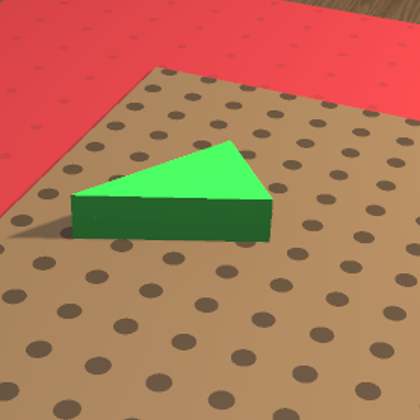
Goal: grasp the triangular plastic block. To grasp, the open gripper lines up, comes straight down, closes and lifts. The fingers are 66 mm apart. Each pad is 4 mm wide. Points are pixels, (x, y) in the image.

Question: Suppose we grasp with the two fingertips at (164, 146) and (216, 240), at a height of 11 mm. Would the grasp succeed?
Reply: Yes
